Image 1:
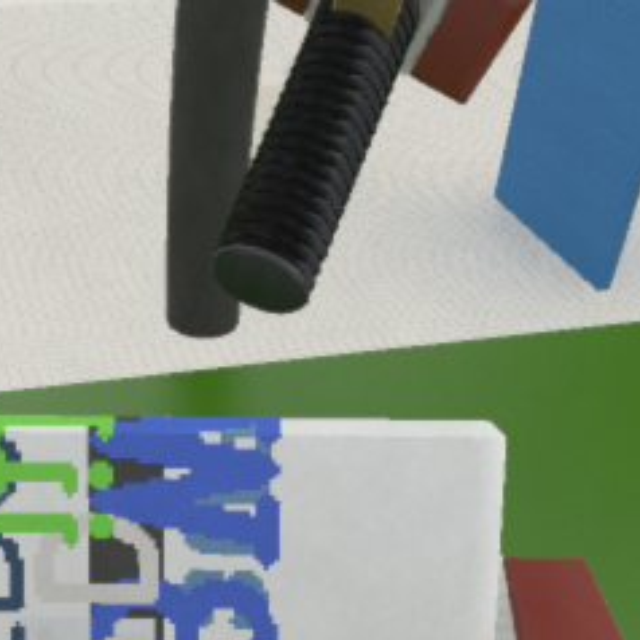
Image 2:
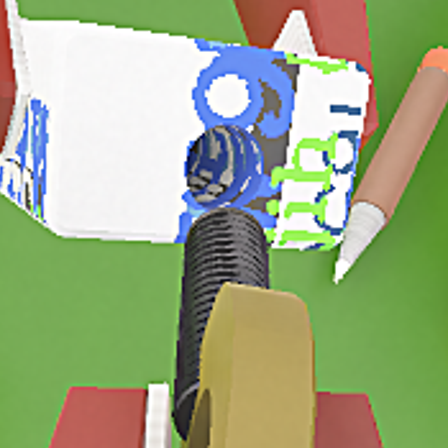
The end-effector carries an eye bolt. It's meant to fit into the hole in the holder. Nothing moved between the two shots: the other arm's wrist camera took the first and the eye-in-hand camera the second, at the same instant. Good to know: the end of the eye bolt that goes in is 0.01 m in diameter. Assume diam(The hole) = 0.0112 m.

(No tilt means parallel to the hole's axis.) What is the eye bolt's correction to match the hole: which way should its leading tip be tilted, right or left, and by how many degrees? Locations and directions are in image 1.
Right, 19.8 degrees

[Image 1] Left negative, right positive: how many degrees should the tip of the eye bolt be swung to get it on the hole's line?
19.8°

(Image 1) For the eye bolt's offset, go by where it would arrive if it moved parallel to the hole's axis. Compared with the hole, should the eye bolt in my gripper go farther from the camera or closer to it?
It should go closer to the camera.

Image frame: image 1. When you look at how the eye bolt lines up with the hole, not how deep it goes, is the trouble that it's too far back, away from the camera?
Yes

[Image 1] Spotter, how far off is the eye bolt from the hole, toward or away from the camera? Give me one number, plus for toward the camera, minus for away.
-7 mm

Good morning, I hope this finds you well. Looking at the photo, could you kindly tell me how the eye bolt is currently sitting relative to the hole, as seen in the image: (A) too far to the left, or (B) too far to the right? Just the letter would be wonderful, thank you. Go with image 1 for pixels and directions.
B

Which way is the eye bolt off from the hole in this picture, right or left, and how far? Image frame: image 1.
Right, 4 mm

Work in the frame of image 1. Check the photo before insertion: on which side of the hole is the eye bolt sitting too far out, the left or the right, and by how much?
The right, 4 mm

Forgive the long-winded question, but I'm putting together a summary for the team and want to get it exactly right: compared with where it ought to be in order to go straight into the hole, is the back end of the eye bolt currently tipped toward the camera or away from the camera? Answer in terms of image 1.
Away
